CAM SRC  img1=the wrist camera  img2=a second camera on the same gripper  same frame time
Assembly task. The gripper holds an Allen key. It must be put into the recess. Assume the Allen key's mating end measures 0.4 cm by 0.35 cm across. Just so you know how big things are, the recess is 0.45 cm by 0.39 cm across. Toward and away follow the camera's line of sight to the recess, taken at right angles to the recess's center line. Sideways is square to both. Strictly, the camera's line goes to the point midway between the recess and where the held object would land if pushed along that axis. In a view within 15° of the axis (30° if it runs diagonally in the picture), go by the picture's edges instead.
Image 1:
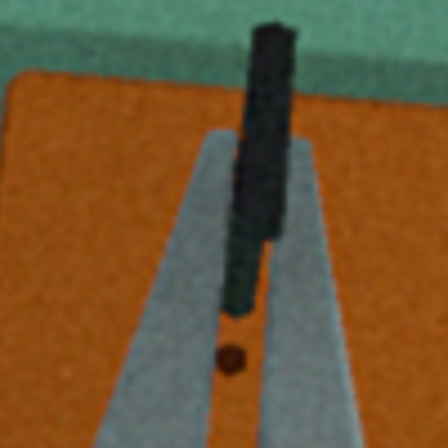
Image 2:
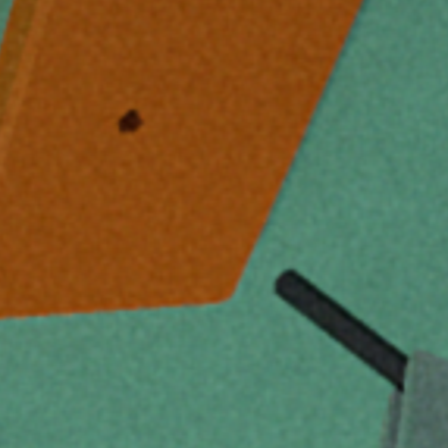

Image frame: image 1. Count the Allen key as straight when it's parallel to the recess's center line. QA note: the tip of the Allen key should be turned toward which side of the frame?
Right
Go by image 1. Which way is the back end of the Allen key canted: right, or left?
It's canted right.
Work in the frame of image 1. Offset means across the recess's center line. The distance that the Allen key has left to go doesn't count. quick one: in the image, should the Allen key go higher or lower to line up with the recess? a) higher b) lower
b
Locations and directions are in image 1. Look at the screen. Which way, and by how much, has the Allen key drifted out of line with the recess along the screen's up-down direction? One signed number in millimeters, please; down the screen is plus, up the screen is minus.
-2.9 mm
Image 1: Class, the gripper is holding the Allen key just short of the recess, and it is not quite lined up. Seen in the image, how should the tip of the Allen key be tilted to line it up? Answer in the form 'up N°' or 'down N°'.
up 20°
